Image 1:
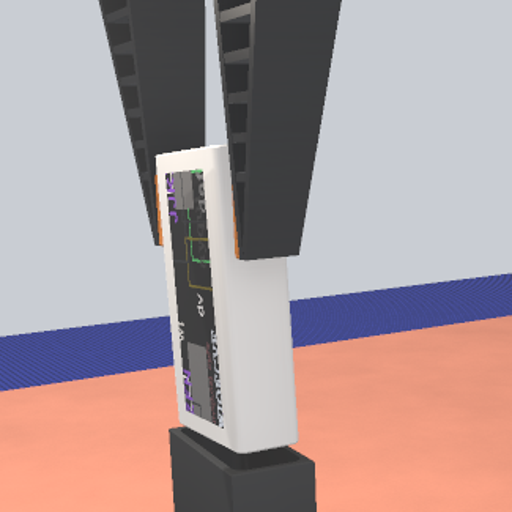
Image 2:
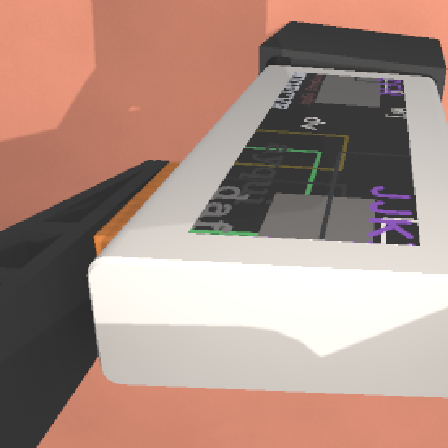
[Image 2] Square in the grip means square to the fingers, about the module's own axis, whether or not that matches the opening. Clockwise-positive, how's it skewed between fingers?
+3°
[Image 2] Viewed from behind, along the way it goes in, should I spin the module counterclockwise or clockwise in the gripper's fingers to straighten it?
counterclockwise
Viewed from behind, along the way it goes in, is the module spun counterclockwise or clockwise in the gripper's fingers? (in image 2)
clockwise
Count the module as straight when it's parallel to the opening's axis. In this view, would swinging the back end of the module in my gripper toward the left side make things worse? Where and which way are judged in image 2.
No
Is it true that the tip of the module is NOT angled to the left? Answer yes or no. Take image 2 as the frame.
no
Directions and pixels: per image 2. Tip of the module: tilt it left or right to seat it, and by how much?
Right by 2°
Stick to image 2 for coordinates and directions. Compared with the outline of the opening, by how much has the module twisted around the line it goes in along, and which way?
Anticlockwise, 2°.
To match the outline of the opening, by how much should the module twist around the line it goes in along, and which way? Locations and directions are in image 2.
Clockwise, 2°.
